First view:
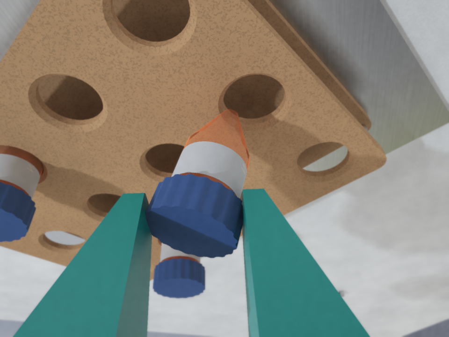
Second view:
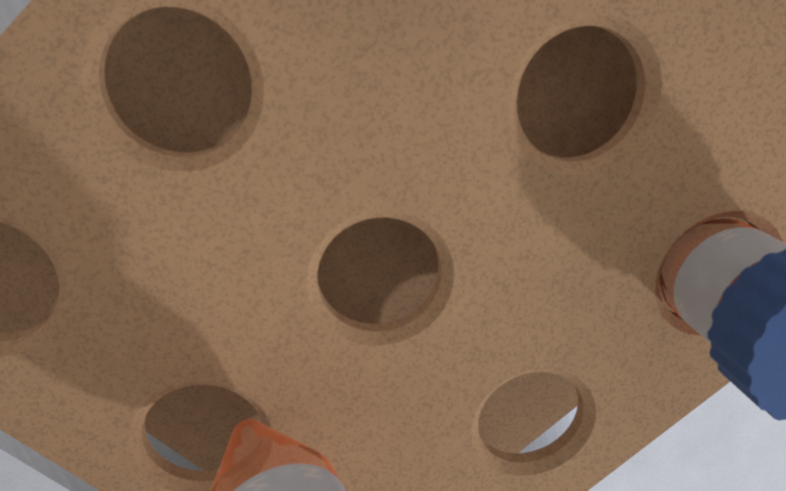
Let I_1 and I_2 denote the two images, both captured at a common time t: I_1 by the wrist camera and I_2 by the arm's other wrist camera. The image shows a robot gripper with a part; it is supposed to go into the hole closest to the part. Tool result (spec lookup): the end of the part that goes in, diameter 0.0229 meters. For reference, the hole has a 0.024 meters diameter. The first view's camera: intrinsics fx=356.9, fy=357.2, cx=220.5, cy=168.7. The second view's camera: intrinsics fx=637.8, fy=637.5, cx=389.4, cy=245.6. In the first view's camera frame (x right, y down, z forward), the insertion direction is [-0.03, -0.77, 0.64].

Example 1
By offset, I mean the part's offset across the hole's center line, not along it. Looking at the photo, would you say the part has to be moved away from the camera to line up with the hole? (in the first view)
No
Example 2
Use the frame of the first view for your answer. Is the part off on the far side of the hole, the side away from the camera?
Yes
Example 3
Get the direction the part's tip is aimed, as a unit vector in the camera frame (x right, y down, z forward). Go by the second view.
[-0.40, -0.33, 0.85]
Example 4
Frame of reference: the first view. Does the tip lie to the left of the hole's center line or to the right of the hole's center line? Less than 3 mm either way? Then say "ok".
left
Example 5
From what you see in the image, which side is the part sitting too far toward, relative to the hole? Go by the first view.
The left
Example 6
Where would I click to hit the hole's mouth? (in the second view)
(201, 441)
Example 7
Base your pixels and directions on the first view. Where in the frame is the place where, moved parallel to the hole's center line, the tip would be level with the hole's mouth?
(230, 111)
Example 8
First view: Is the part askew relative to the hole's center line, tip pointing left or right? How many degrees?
right, 16.0°
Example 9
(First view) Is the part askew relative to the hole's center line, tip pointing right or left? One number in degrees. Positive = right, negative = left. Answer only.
+16.0
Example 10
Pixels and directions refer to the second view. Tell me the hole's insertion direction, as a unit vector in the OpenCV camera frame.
[-0.14, -0.37, 0.92]
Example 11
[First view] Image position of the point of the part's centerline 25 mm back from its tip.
(214, 163)
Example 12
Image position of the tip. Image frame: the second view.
(247, 431)
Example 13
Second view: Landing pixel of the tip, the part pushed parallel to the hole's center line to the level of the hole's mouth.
(247, 424)
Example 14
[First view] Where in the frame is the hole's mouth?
(254, 104)
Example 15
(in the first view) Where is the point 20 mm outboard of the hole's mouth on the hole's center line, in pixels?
(260, 141)
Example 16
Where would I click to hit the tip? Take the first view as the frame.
(230, 114)
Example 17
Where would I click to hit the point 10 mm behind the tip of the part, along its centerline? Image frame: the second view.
(258, 463)
